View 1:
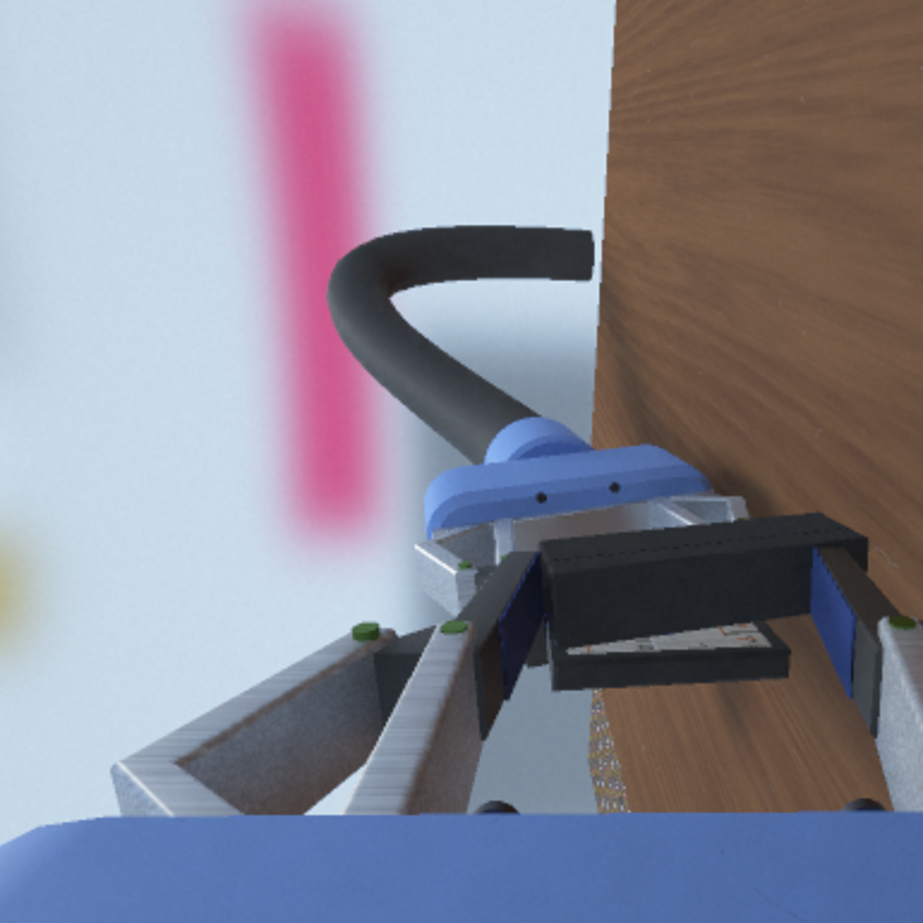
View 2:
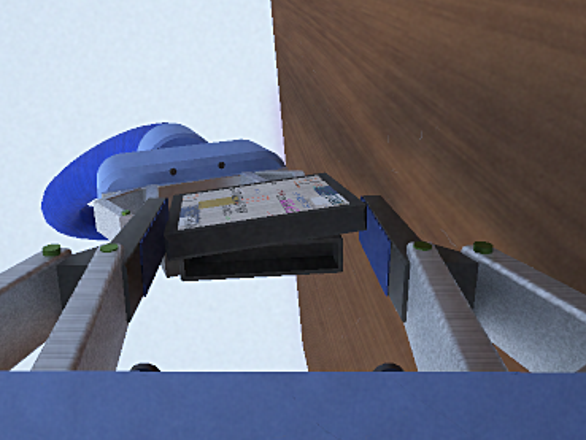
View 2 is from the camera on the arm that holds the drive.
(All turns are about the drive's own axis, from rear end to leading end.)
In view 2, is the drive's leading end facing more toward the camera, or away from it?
away
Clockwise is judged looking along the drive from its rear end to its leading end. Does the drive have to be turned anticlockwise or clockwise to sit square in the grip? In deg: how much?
7 degrees clockwise
